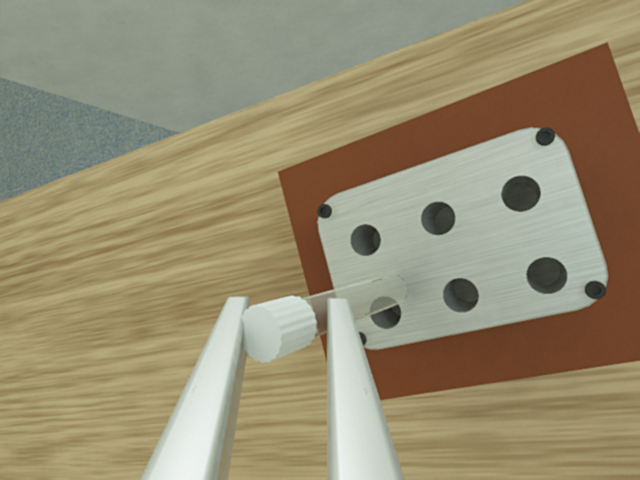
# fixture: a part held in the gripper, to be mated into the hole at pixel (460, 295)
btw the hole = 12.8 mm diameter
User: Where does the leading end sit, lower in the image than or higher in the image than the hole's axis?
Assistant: Higher
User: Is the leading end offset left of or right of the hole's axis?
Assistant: Left
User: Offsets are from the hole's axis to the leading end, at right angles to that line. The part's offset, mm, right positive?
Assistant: -22.0 mm
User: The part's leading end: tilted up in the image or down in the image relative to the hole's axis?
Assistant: Up
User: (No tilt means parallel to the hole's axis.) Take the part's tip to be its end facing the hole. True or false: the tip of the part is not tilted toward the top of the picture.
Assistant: False
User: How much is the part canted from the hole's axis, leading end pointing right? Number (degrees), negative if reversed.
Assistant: 12
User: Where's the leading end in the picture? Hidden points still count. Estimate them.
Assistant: (394, 288)
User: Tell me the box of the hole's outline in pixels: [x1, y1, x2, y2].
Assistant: [442, 278, 478, 312]
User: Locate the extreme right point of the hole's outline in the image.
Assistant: (478, 296)
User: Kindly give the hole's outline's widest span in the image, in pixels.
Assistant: 36 px
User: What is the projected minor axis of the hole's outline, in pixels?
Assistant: 34 px
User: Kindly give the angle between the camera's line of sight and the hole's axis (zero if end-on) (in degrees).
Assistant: 9 degrees
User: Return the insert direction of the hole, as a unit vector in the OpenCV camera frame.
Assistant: [0.40, 0.00, 0.92]
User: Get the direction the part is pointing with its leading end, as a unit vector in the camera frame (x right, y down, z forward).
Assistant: [0.58, -0.07, 0.81]
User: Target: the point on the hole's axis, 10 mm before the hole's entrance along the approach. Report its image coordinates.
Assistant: (457, 298)
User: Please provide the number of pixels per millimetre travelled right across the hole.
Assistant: 2.8
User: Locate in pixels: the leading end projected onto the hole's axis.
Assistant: (456, 298)
